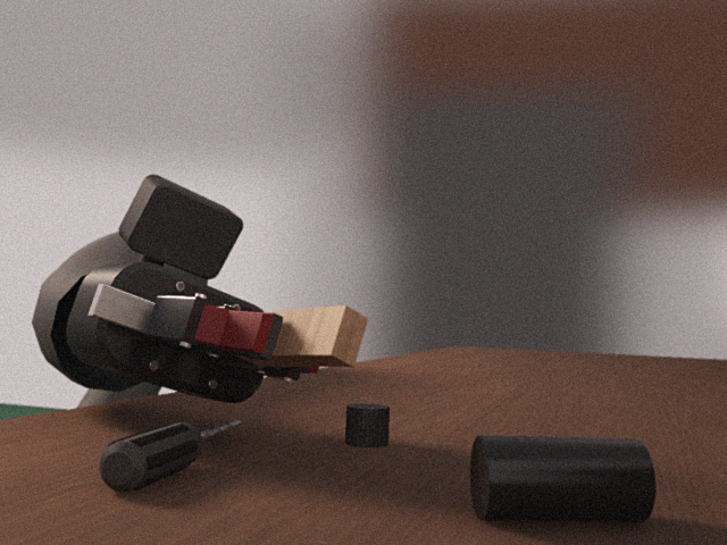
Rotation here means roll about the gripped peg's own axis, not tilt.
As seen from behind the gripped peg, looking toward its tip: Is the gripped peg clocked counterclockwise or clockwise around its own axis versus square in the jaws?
counterclockwise
